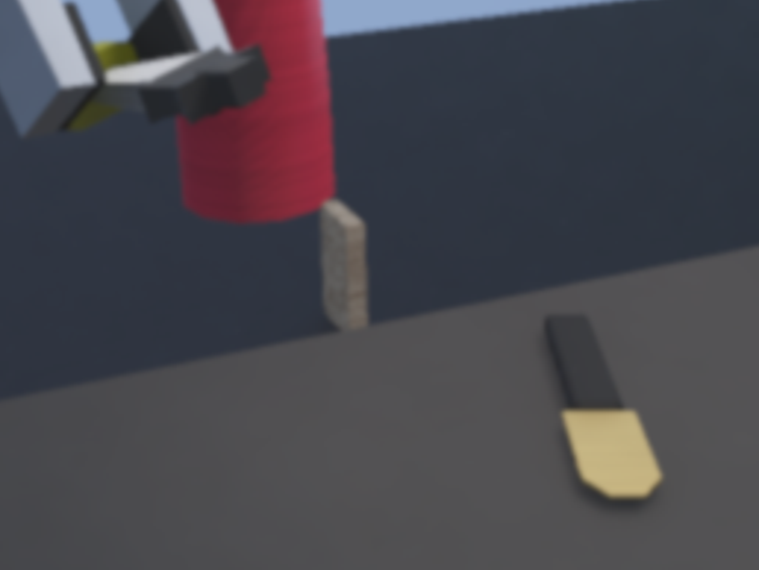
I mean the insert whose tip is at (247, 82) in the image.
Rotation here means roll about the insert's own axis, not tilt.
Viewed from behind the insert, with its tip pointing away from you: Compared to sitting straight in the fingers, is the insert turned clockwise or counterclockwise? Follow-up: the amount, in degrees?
clockwise, 16.7°
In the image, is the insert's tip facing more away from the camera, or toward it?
toward
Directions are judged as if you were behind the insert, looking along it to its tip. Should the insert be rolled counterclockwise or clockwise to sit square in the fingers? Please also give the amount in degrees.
counterclockwise, 16.7°
